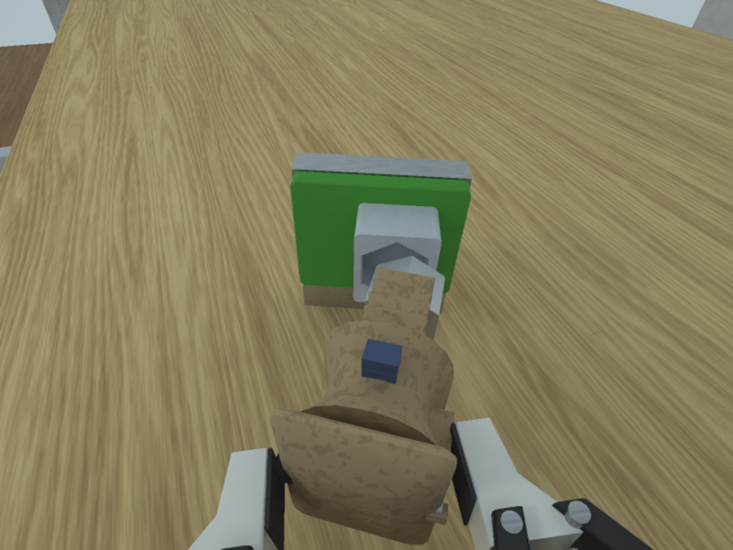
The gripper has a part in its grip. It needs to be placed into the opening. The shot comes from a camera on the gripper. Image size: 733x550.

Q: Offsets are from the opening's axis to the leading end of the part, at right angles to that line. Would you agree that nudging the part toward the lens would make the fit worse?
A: Yes

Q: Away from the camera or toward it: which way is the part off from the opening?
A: toward

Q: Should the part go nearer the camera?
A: No

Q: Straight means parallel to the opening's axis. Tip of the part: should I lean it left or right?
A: Left.

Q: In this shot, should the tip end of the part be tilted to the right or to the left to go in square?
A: It should be tilted to the left.

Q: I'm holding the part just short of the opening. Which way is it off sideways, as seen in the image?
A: Right.

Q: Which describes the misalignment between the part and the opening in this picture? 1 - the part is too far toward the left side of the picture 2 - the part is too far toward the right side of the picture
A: 2
